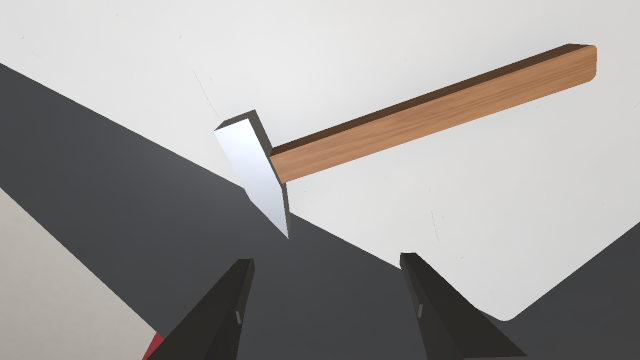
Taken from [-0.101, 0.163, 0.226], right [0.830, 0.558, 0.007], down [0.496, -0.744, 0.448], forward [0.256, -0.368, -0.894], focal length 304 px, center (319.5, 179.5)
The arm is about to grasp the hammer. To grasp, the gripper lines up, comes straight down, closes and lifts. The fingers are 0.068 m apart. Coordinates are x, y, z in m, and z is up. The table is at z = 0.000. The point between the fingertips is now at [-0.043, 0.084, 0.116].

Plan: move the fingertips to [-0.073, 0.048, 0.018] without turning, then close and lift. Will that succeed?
Yes.

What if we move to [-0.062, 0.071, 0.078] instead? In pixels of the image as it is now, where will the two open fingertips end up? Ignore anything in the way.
[226, 218] and [344, 214]

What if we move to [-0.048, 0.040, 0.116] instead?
[205, 314] and [336, 309]

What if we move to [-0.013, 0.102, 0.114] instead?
[327, 264] and [470, 258]
